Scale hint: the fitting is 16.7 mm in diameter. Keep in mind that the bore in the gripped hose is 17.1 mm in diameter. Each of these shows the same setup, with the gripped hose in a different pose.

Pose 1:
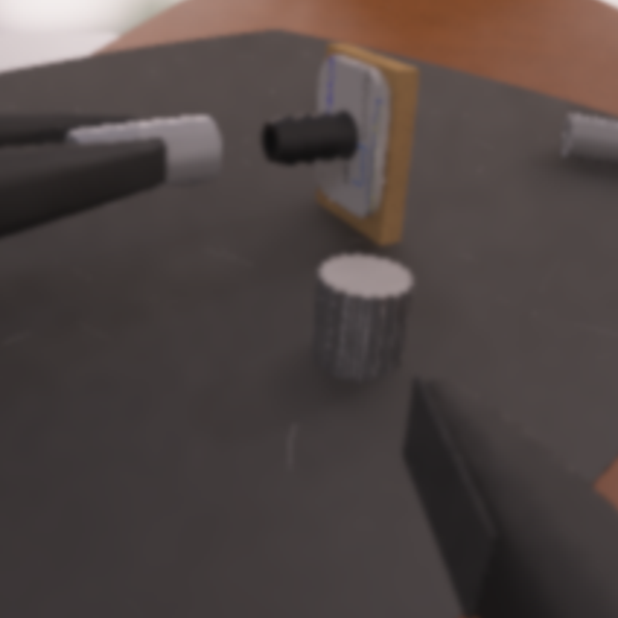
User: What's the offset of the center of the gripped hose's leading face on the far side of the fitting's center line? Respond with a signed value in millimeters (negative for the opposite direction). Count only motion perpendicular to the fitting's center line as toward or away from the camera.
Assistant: 0.0

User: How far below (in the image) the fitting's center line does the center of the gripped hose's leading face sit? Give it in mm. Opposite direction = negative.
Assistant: 0.0

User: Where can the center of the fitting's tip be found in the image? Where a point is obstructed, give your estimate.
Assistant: [270, 142]

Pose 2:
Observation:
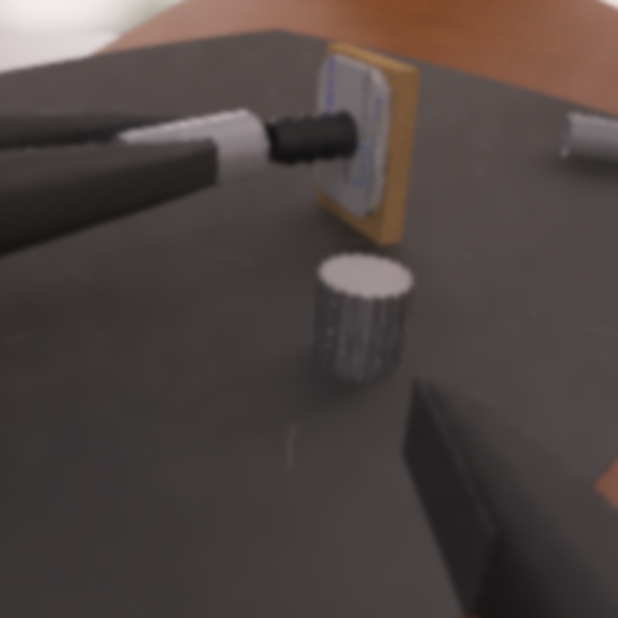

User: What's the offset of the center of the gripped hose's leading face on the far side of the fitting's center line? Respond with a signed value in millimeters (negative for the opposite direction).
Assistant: -6.1

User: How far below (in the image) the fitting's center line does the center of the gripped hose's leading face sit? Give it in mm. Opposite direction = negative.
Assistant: -0.1

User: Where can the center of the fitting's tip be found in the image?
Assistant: [270, 142]

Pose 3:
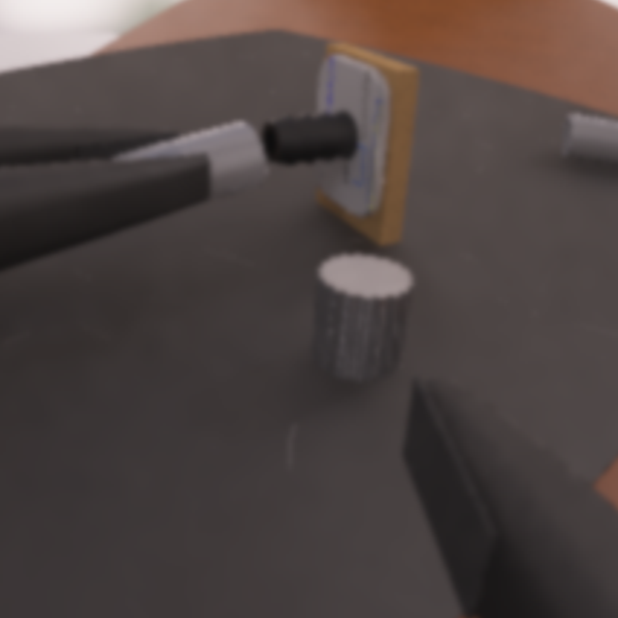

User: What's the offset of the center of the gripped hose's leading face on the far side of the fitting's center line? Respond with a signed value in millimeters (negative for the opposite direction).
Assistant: -5.0

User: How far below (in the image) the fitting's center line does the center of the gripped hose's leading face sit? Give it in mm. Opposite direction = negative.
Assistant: 3.0

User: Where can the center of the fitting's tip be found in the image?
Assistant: [270, 142]

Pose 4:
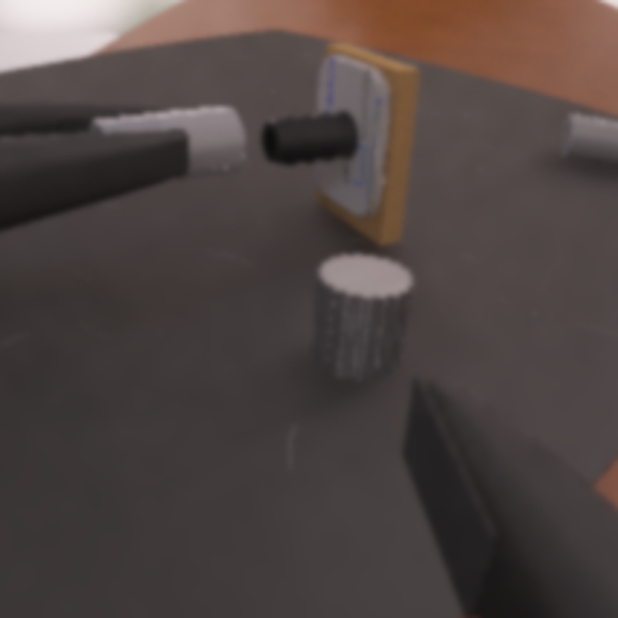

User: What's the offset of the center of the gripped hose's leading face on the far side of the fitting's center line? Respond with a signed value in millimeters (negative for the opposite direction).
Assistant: -0.4

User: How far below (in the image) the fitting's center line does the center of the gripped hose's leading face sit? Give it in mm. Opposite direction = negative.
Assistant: -2.1

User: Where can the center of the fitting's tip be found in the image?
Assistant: [270, 142]
